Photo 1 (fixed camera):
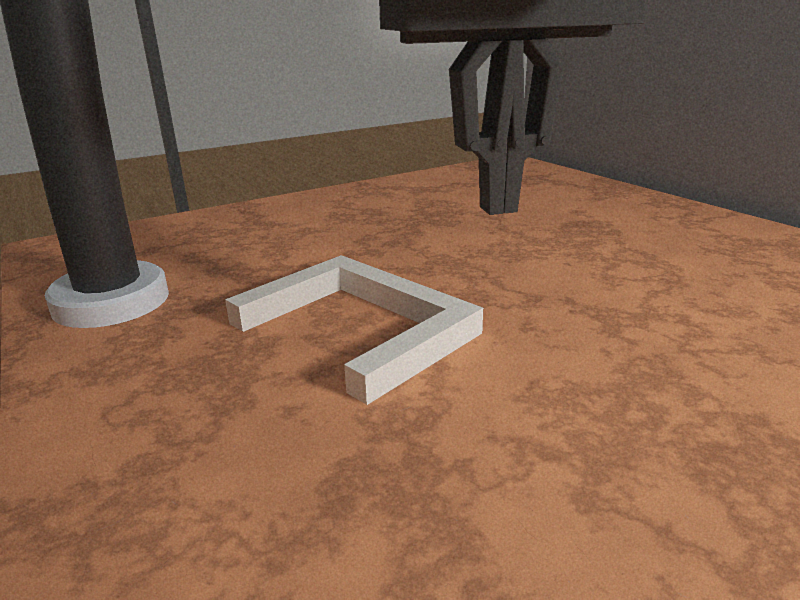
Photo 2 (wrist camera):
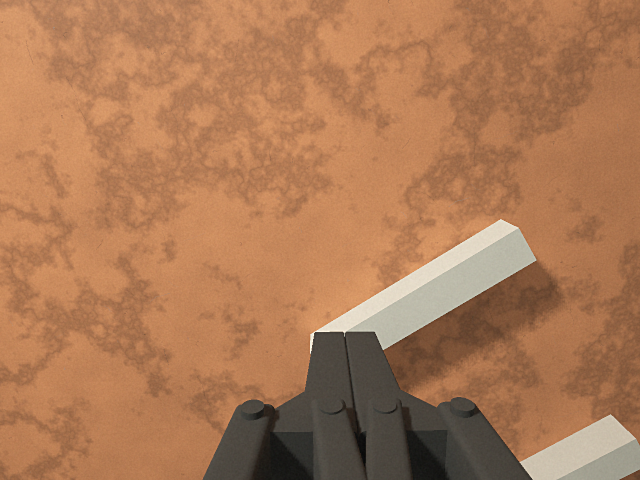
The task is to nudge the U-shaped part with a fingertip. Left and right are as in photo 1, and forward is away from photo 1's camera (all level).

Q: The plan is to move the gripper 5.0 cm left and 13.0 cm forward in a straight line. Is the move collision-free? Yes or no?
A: Yes
